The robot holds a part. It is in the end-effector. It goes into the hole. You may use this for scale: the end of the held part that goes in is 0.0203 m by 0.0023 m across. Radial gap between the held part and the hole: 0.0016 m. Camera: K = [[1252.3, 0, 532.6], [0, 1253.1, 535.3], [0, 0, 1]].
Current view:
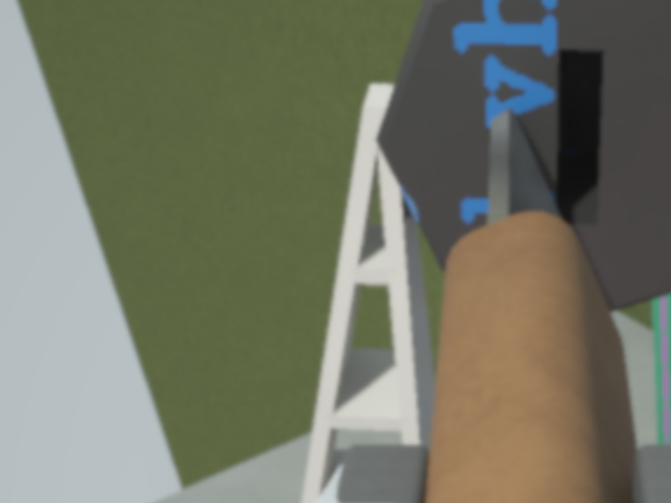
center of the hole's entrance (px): [578, 141]
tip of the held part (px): [532, 164]
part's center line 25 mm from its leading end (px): [535, 251]
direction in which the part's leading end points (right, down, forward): [-0.01, -0.63, 0.78]
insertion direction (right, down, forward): [0.08, -0.67, 0.74]
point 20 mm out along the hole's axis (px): [570, 215]
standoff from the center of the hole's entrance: 1.4 mm
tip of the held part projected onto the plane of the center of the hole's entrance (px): [533, 159]
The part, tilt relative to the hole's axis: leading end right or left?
left
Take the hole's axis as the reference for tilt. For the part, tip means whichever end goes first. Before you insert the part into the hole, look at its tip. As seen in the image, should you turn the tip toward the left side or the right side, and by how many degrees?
The right side, 5 degrees
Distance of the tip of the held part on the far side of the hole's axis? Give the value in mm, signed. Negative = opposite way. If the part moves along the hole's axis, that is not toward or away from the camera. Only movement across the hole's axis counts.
3.4
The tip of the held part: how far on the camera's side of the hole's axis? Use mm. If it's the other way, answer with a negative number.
-3.4
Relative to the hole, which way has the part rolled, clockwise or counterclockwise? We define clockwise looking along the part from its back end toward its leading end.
counterclockwise
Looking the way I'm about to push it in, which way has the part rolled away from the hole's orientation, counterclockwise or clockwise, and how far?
Counterclockwise, 23°.
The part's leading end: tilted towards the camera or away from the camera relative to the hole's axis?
away
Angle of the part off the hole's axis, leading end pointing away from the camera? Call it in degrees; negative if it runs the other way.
4
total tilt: 6°
